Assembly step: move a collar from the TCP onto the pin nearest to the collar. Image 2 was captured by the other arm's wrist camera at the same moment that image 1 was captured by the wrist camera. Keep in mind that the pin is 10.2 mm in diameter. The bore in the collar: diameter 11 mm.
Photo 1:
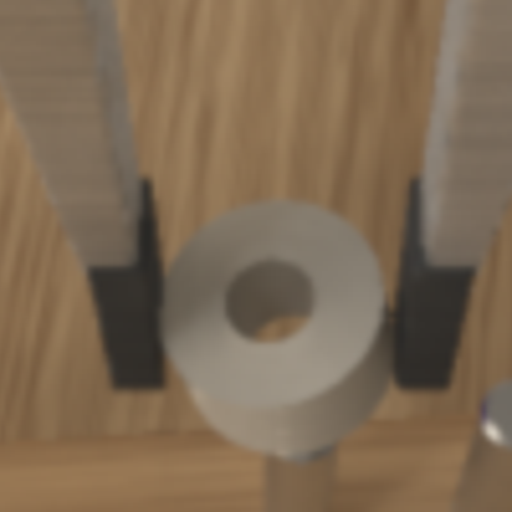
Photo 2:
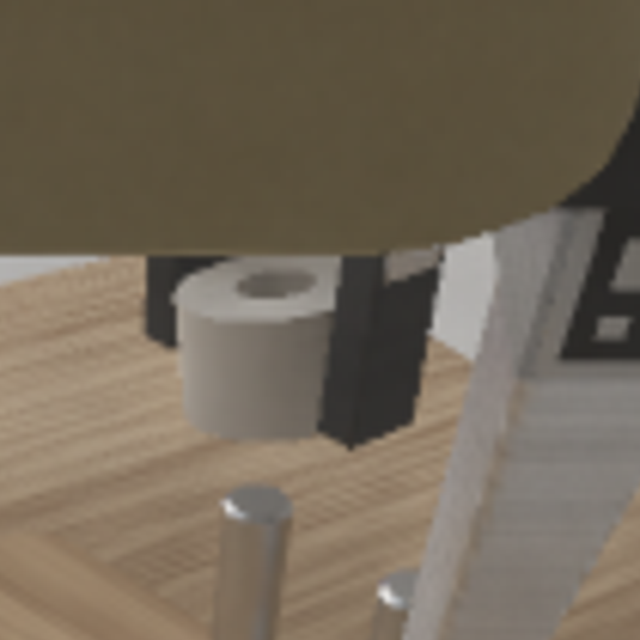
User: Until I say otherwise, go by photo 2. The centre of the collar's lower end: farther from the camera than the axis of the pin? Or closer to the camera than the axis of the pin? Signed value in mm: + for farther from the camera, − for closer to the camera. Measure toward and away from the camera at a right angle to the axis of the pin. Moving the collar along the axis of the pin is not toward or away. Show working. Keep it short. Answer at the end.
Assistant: Photo 2: bottom at x=280, y=403, pin at x=259, y=499
Photo 1: bottom at x=291, y=355, pin at x=302, y=424
Let g be the gap along the axis, d the offset away from photo 2's camera, and s the offset to the right in photo 2
s ≈ 1.4 mm
In photo 2 it looks 13.0 mm out along the axis: 0.86 g + 0.5 d = 13.0
In photo 1 it looks -2.0 mm across the axis (right is positive): -0.72 d + 0.69 s = -2.0
Solving: g = 12.7 mm, d = 4.1 mm
Answer: 4.1
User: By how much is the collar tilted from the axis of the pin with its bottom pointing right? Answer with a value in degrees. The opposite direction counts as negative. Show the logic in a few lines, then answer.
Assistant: Bottom at x=280, y=403
10 mm back along its center line: x=277, y=331
If it were straight, that would be at x=289, y=334
The difference has a component of 12.0 px left
At about 7.43 px/mm, that's 12.0 / 7.43 = 1.6 mm
Its rear end leans asin(1.6 / 10) = 9° that way, so its bottom points right
Answer: 9
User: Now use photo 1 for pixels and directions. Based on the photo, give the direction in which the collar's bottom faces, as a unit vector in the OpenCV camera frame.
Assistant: [0.16, 0.39, 0.91]
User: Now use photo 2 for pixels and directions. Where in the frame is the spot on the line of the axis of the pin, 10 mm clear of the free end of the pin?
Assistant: x=266, y=435
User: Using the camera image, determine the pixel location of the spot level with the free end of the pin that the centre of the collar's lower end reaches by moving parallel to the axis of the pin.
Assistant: x=270, y=485
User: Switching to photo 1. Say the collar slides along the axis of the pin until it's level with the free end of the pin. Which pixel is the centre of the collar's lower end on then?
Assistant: x=289, y=397
